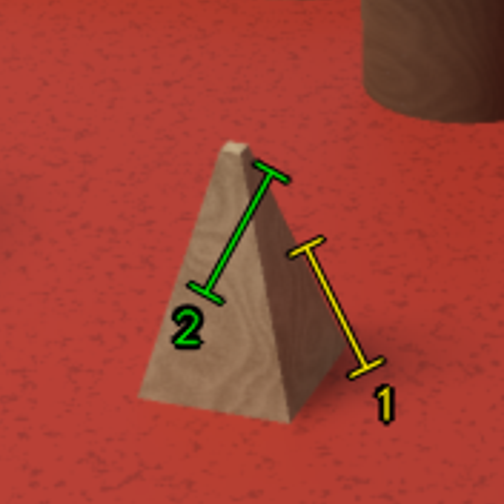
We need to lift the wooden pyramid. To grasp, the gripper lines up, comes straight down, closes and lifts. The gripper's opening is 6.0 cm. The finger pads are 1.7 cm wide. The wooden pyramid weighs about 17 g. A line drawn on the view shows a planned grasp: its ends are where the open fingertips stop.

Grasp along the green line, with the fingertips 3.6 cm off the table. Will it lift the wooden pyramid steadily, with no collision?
Yes.
